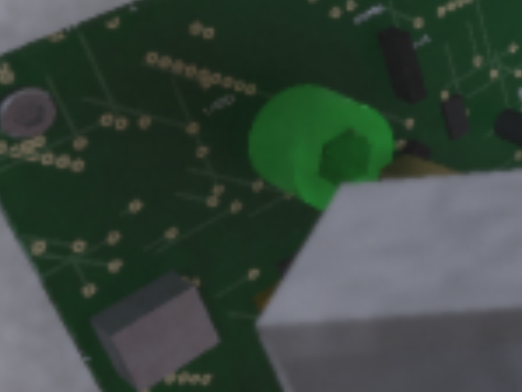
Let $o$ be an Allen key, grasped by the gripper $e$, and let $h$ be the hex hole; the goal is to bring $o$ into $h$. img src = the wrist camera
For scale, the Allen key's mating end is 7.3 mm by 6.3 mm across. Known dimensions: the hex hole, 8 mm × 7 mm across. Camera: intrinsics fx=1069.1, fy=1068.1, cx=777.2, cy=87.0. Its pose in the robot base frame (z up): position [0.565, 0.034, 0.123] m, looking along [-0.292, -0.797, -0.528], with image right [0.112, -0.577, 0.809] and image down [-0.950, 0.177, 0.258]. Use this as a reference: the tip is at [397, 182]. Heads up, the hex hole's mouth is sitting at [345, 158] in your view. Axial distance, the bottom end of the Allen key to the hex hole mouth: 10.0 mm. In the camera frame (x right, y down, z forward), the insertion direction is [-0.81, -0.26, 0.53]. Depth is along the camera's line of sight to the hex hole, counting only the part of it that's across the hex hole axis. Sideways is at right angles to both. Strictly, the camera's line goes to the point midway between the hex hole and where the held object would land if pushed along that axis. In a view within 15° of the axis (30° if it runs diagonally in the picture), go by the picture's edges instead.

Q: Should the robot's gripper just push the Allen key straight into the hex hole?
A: Not yet. Swing the Allen key's tail end 3° down in the image, pivoting on its tip. Then slide it straight in.

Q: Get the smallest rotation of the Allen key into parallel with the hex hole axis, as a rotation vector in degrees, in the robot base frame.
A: [-2, -3, 0]

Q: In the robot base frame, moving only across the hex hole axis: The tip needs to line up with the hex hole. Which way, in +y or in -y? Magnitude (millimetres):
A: +y, 0.2 mm
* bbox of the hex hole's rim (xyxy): [318, 129, 372, 187]
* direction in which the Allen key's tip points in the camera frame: [-0.83, -0.20, 0.51]
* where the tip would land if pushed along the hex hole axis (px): [347, 157]
